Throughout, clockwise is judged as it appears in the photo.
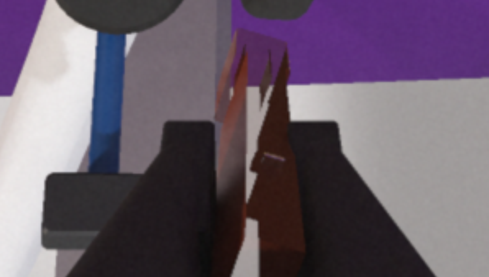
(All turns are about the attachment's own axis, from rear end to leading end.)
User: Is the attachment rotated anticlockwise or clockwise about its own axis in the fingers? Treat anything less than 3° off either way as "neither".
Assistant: Clockwise

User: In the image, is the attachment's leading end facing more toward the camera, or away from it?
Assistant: Away
